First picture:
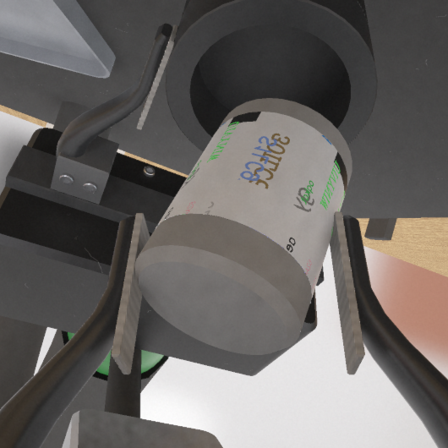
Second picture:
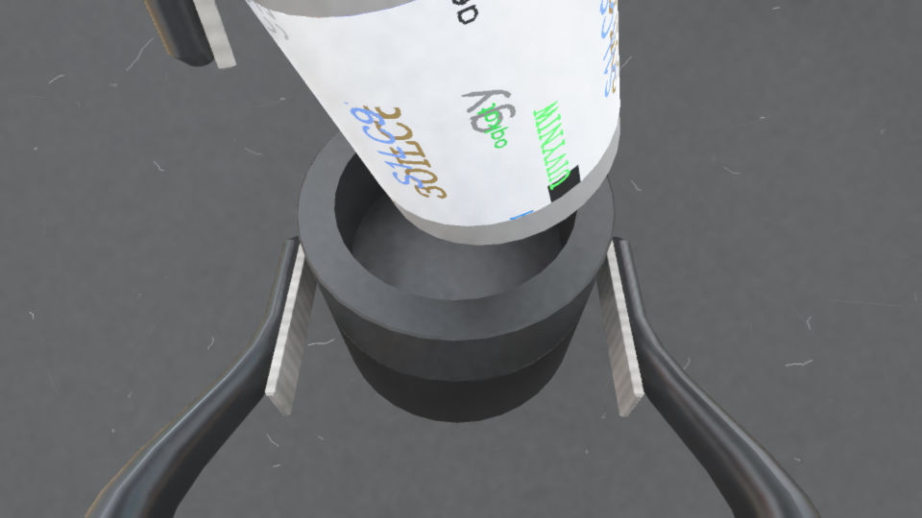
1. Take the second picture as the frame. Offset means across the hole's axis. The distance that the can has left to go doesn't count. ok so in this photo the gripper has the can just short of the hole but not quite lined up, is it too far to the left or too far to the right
too far to the right
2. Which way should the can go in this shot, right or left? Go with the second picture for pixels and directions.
It should go left.
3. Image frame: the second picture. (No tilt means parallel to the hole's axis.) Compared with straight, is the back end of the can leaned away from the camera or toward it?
Toward the camera
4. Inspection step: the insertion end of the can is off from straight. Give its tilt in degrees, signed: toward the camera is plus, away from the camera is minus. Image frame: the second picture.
-6°
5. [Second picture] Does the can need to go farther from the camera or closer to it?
Farther from the camera, by 2.6 mm.
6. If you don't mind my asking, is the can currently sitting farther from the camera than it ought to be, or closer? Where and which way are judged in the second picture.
closer
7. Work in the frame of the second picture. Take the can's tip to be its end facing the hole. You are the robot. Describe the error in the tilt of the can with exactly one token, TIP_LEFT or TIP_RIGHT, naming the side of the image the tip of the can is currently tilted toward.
TIP_RIGHT
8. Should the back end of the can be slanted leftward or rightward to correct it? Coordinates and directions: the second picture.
It should be slanted rightward.
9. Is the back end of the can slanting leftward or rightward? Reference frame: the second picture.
It slants leftward.
